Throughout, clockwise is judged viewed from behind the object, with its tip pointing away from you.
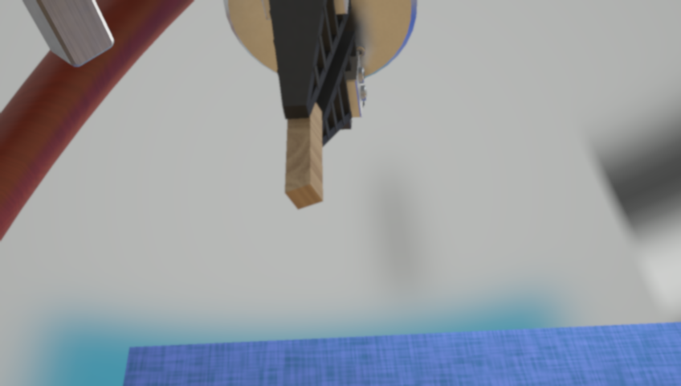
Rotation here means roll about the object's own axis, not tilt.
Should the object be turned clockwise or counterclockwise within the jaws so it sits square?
Counterclockwise
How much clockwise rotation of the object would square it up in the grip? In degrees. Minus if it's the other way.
-17
